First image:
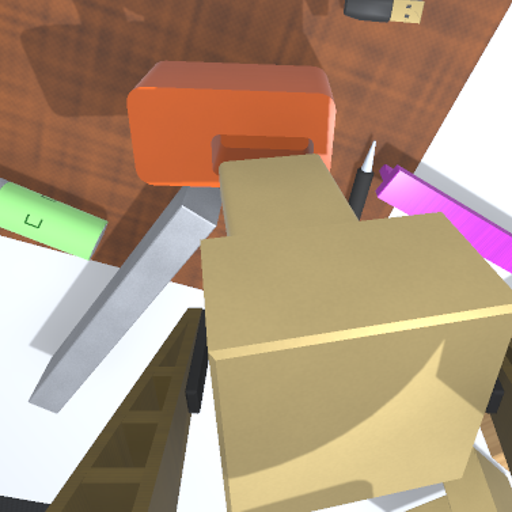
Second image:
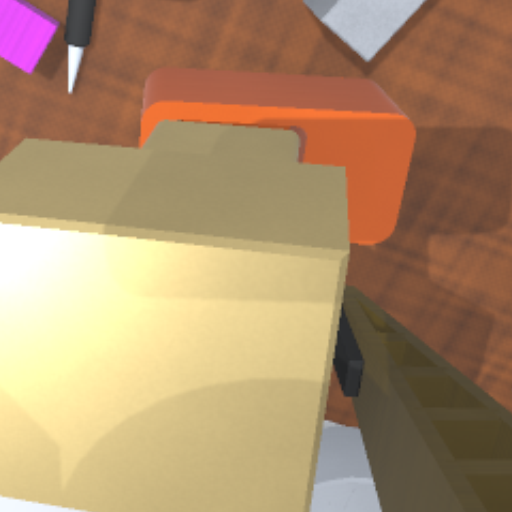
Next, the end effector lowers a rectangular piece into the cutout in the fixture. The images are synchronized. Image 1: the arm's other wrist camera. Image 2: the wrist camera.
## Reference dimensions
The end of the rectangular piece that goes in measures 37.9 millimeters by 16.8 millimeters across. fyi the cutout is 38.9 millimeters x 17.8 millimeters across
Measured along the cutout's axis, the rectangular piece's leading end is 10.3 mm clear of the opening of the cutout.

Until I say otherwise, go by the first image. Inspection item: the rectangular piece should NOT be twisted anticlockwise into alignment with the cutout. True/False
True

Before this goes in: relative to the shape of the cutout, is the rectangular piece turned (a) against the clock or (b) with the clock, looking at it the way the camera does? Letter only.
a

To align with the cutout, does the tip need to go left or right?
left

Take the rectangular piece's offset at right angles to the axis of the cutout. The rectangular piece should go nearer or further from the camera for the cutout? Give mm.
Nearer, 3.1 mm.

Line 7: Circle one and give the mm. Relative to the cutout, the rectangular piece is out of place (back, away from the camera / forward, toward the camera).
Back, away from the camera, 3.1 mm

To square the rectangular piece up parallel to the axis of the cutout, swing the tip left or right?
right
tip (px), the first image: x=271, y=177
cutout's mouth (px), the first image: x=262, y=157
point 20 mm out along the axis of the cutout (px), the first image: x=260, y=182
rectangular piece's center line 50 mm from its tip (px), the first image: x=302, y=263
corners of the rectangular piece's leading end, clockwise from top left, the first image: x=218, y=162, x=321, y=153, x=319, y=192, x=221, y=202
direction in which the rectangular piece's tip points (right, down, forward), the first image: [-0.20, -0.49, 0.85]
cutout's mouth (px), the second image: x=234, y=153
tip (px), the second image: x=225, y=155
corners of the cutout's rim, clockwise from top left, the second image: x=167, y=119, x=308, y=127, x=299, y=186, x=163, y=179
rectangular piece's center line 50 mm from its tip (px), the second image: x=194, y=240
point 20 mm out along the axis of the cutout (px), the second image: x=241, y=181
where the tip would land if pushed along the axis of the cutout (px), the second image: x=222, y=141
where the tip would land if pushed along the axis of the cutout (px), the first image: x=271, y=165

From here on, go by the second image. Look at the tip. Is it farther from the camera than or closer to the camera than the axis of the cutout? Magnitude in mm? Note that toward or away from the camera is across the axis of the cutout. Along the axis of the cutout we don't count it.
closer, 4.2 mm

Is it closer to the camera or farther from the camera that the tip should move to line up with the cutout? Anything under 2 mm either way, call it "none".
farther
